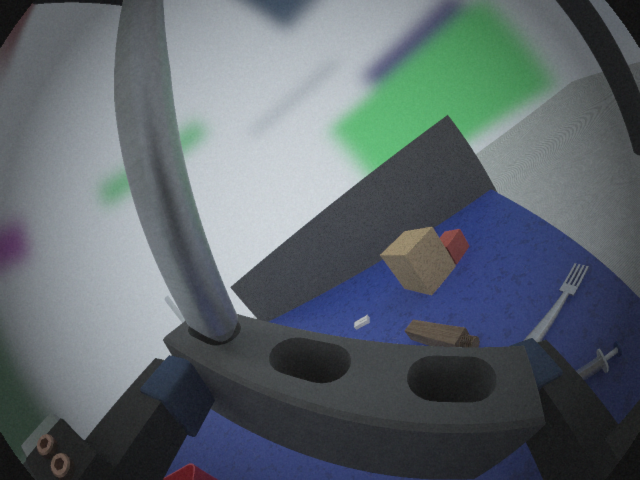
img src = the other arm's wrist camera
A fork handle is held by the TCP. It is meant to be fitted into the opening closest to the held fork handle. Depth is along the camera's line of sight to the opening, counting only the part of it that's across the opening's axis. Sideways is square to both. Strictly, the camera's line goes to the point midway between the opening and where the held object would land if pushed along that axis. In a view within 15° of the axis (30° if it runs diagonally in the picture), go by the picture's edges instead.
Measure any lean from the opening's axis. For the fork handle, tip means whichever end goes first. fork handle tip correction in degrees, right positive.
-4

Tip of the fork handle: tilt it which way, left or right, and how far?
4° to the left

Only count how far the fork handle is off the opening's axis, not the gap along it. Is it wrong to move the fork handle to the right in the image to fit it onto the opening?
Yes

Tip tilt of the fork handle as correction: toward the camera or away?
As correction, the tip should be tilted 2° toward the camera.

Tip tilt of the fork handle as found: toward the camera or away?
As found, the tip is tilted 2° away from the camera.

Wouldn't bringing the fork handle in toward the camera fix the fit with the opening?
No

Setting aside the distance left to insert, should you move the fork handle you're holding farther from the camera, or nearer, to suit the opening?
Farther
